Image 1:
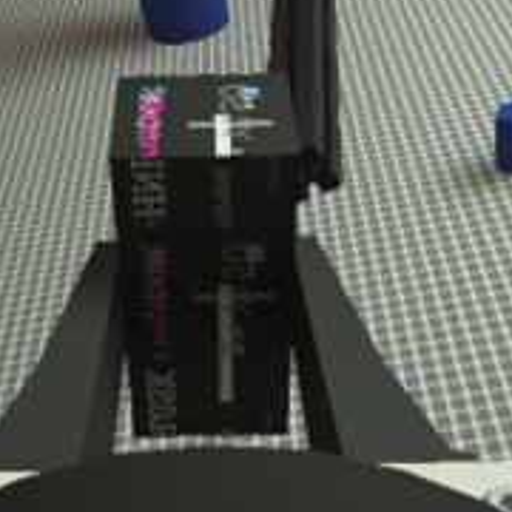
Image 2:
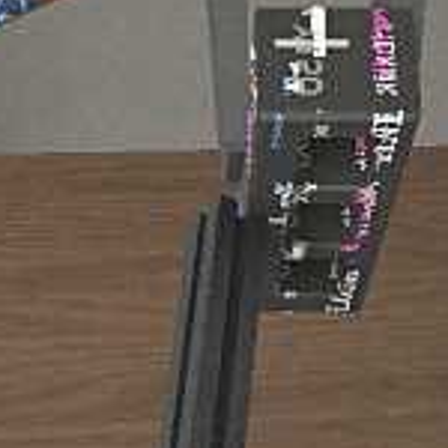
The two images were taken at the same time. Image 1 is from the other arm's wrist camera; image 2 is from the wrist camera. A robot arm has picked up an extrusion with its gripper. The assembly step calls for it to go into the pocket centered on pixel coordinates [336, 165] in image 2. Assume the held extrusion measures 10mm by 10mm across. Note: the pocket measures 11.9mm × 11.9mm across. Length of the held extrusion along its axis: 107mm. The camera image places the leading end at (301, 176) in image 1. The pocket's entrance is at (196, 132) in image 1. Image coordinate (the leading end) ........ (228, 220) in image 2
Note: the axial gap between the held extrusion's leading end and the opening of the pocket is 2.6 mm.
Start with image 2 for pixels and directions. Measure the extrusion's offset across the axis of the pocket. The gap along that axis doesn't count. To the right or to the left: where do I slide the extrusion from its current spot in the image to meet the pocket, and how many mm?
To the right, 18.4 mm

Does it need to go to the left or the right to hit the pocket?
right

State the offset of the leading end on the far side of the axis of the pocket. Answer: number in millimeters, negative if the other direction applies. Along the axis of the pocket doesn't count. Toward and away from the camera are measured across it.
9.1

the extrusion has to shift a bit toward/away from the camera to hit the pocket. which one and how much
toward, 9.1 mm

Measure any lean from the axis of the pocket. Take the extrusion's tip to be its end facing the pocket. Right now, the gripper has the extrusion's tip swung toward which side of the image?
Right

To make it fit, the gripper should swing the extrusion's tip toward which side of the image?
Left

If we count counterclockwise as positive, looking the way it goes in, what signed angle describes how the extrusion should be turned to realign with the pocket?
31°

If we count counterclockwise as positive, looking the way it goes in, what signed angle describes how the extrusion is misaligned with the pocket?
-31°

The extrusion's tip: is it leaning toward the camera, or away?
away

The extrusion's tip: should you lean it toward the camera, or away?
toward
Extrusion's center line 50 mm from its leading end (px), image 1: (304, 25)
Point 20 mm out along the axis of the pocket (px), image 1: (195, 67)
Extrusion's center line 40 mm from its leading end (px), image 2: (204, 421)
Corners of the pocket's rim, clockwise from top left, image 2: (304, 139), (378, 139), (366, 188), (296, 188)
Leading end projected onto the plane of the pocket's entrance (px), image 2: (228, 207)
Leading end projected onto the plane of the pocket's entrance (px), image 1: (303, 186)

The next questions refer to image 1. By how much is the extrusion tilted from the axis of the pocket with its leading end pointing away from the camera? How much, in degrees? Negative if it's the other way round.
1
